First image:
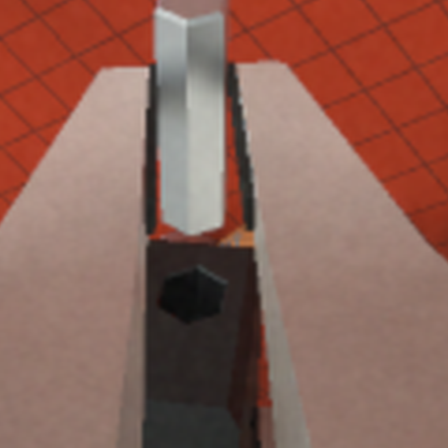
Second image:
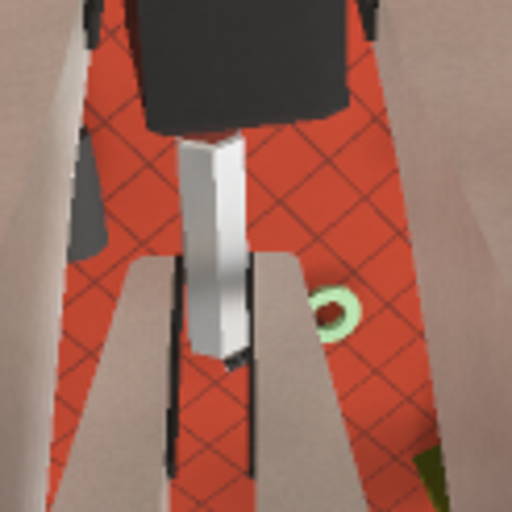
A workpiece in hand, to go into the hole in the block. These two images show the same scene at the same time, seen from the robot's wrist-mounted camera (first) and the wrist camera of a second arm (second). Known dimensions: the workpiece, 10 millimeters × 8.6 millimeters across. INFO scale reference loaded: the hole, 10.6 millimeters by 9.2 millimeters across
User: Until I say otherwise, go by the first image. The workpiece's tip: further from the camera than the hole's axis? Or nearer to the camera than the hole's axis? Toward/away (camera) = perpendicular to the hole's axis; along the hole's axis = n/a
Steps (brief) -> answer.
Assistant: The first image: leading end at (194, 213), hole at (192, 294)
The second image: leading end at (208, 129), hole at (207, 66)
Let g be the gap along the axis, d the offset away from the first image's camera, and s the offset to the right in the first image
s ≈ 0.7 mm
In the first image it looks 11.6 mm out along the axis: 0.61 g + 0.79 d = 11.6
In the second image it looks 8.6 mm out along the axis: 0.92 g - 0.39 d - 0.02 s = 8.6
Solving: g = 11.7 mm, d = 5.6 mm
Answer: Further
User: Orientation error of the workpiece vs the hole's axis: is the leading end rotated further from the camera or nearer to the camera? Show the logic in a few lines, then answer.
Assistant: If it were straight, the workpiece would be seen about 42° from end-on
It's seen about 45° from end-on
Its rear end leans 45 - 42 = 3° further from the camera, so its leading end points nearer to the camera
Answer: Nearer
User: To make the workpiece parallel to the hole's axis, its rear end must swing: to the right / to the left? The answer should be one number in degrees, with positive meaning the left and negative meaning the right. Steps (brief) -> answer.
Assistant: Leading end at (194, 213)
30 mm back along its center line: (192, 46)
If it were straight, that would be at (188, 54)
The difference has a component of 4.1 px to the right
At about 7.94 px/mm, that's 4.1 / 7.94 = 0.5 mm
Its rear end leans asin(0.5 / 30) = 1° that way, so its leading end points to the left
Answer: 1
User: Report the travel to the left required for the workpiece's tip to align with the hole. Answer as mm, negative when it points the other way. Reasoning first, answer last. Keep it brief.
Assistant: Leading end at (194, 213), hole at (192, 294)
Gap along the axis ≈ 11.7 mm
Pushed straight in, it lands at (196, 265)
Its miss has a component of 4.7 px to the right
Scale that way ≈ 6.71 px/mm
Offset = 4.7 / 6.71 = 0.7 mm
Answer: 0.7
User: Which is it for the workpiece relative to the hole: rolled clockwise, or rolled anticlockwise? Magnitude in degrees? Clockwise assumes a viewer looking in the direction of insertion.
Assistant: 0°
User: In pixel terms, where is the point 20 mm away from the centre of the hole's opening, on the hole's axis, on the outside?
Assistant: (189, 204)
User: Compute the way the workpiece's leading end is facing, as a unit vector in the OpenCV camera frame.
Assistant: [0.02, 0.84, 0.55]
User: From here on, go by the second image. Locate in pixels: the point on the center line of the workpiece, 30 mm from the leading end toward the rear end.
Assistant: (216, 304)
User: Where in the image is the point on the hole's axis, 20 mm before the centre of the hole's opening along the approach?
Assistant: (216, 201)
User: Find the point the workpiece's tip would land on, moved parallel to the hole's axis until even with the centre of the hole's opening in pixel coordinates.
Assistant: (204, 50)
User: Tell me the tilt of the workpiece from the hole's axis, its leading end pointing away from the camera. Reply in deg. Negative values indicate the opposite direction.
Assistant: -3
